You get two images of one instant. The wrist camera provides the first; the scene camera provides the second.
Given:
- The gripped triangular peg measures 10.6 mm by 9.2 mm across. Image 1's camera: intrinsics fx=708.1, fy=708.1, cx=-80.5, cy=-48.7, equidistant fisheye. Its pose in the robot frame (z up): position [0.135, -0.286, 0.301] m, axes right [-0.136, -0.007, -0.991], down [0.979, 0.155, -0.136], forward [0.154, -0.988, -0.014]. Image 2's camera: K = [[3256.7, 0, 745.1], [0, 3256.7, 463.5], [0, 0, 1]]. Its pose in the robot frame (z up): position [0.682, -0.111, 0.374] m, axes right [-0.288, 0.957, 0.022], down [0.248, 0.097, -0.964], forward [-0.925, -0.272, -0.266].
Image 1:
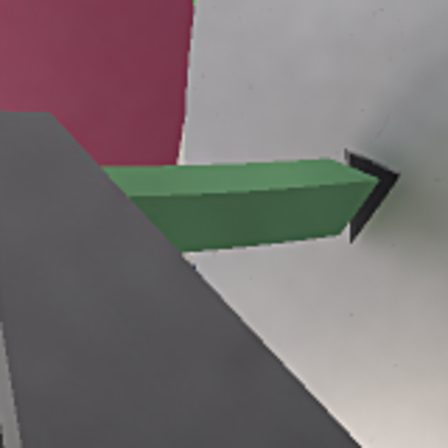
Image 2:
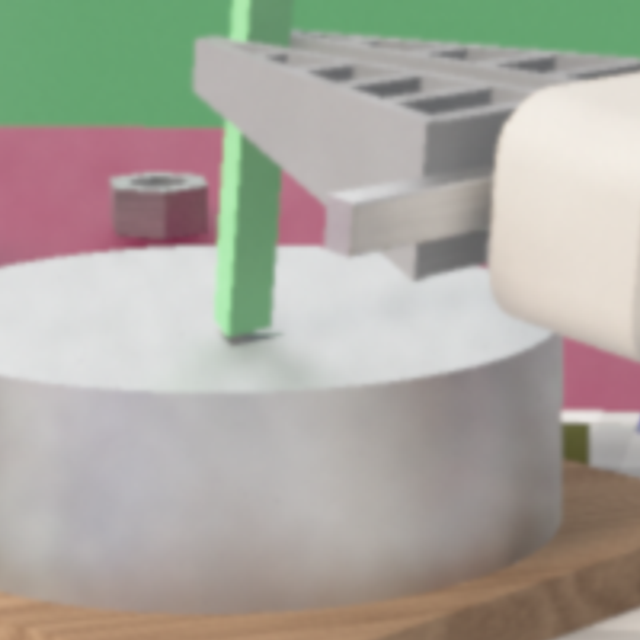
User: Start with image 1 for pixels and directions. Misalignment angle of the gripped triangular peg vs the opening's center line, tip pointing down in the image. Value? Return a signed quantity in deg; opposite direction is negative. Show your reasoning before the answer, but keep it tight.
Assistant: Tip at (349, 191)
20 mm back along its center line: (223, 202)
If it were straight, that would be at (217, 188)
The difference has a component of 13.2 px down in the image
At about 8.45 px/mm, that's 13.2 / 8.45 = 1.6 mm
Its tail end leans asin(1.6 / 20) = 5° that way, so its tip points up in the image
=> -5
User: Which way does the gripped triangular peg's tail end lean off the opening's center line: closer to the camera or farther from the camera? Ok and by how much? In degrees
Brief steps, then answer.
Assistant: If it were straight, the gripped triangular peg would be seen about 53° from end-on
It's seen about 48° from end-on
Its tail end leans 53 - 48 = 5° closer to the camera, so its tip points farther from the camera
=> 5 deg closer
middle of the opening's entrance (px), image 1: (365, 188)
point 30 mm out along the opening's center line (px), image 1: (158, 183)
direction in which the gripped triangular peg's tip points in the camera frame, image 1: [0.99, 0.08, 0.11]
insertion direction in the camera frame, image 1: [0.99, 0.14, 0.01]
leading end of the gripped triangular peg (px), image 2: (237, 327)
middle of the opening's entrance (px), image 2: (245, 336)
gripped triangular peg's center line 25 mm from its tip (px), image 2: (246, 191)
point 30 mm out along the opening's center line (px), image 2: (242, 169)
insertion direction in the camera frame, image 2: [-0.02, 0.96, 0.27]
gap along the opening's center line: 1.7 mm
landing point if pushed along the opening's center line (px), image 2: (237, 337)
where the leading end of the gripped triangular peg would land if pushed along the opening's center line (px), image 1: (359, 191)
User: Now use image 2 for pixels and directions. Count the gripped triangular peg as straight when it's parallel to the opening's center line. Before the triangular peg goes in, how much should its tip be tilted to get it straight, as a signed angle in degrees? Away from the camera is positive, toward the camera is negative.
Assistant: -4°
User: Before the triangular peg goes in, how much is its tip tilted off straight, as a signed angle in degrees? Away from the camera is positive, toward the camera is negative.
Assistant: +4°
